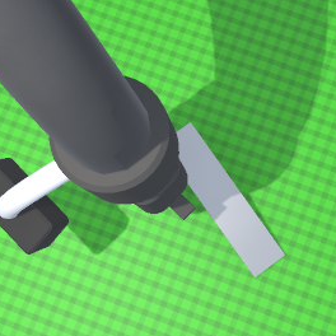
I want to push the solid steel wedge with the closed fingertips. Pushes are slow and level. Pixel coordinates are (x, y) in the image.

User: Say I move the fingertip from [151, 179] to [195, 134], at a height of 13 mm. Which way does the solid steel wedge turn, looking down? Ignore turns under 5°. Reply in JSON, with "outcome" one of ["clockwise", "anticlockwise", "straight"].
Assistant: {"outcome": "clockwise"}
